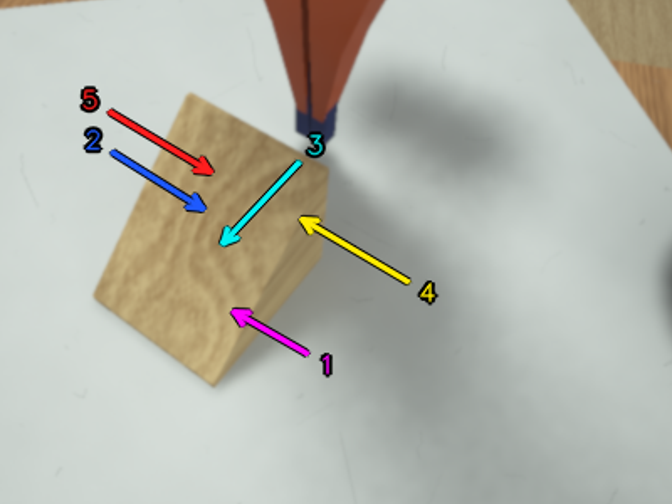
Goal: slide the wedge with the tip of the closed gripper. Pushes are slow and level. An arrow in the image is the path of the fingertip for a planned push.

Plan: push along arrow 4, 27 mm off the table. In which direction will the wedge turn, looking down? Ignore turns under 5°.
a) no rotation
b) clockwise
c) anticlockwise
c
